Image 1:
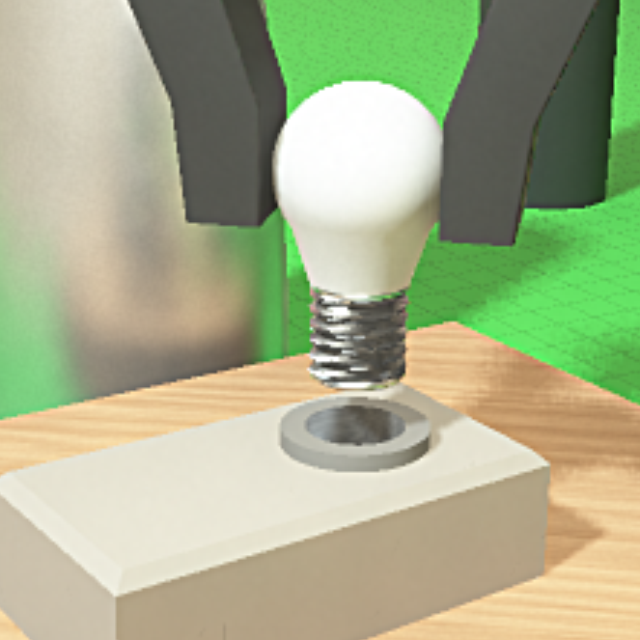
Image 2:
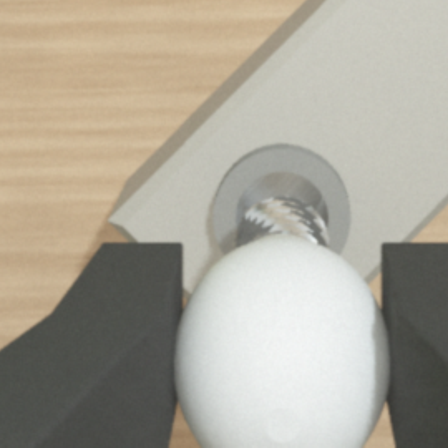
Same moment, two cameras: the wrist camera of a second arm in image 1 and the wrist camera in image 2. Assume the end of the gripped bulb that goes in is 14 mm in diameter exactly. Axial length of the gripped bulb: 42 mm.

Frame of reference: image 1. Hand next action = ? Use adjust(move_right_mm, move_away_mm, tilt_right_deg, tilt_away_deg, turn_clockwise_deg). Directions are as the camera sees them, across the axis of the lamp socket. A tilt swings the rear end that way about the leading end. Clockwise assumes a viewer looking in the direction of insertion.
adjust(-0.1, -0.1, 0, 0, 0)
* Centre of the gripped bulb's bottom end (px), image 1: (357,374)
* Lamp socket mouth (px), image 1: (355,424)
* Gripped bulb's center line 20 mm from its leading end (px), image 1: (360,238)
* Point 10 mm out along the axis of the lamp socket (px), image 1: (357,358)
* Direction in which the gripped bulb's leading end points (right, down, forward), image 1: [-0.04, 0.96, 0.28]
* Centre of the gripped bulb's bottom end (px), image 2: (281,240)
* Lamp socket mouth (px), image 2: (281,218)
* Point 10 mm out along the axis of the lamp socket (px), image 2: (281,247)
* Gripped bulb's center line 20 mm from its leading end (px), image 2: (281,311)
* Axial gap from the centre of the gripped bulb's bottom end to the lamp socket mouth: 7.6 mm
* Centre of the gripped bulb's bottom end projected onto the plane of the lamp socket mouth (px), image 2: (281,218)
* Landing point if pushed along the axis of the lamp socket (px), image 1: (356,424)
